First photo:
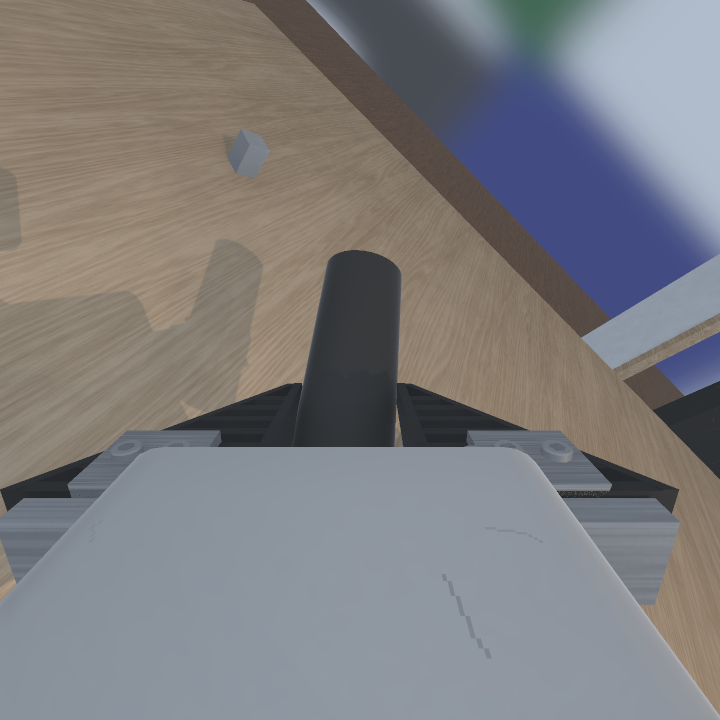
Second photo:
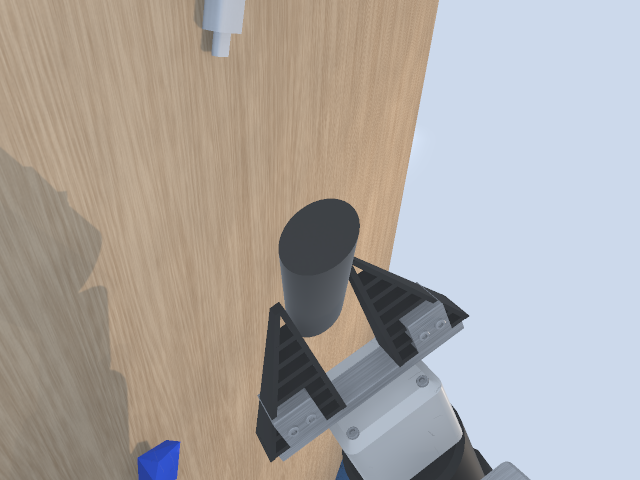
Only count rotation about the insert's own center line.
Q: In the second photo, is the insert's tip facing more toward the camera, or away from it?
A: Toward
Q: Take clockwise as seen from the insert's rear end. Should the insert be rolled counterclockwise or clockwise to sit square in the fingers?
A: Counterclockwise
